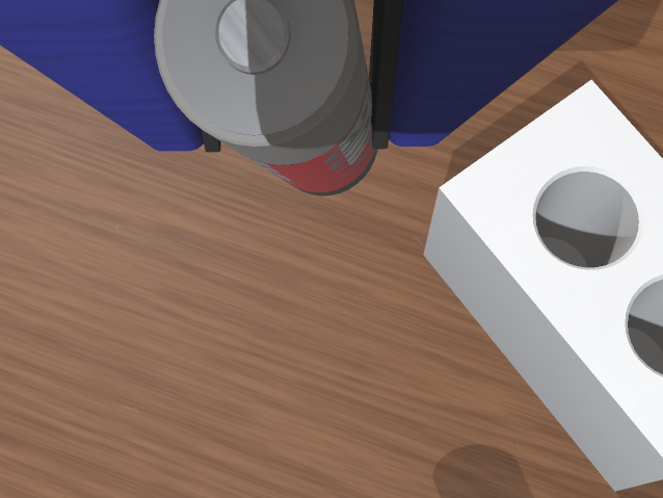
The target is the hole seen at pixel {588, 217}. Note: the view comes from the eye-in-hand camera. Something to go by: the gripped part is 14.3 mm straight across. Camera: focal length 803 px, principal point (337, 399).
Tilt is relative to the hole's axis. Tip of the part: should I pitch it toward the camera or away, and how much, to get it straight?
Toward, 21°
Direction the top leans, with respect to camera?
Toward the camera.
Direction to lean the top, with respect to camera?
Away from the camera.
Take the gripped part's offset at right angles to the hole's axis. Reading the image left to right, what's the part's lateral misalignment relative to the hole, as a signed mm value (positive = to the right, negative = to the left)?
-39.3 mm
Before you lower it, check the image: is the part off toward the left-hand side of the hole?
Yes
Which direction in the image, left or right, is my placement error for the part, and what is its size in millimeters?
Left, 39.3 mm
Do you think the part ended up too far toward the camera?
Yes
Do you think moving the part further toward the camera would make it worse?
Yes
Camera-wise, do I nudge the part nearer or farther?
farther
